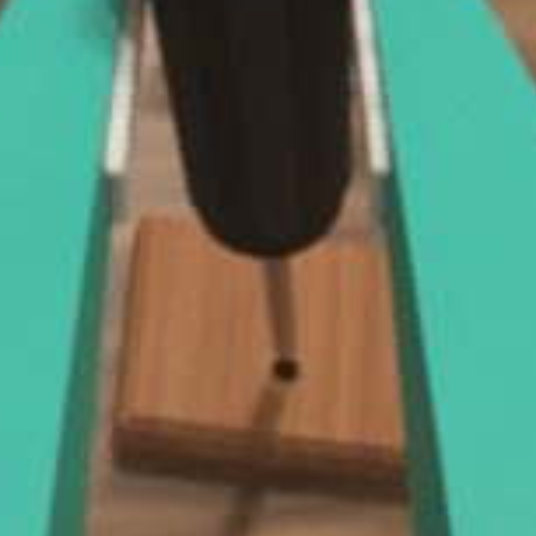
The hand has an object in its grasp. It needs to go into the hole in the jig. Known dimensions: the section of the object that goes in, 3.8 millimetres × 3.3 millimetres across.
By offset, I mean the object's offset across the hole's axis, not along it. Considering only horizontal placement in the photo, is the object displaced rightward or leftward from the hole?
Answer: It's displaced leftward.

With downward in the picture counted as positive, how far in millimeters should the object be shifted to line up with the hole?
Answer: +1.3 mm

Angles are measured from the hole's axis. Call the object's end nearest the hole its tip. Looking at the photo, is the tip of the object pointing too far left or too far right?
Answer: It's pointing too far right.

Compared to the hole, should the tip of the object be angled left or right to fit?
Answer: Left.
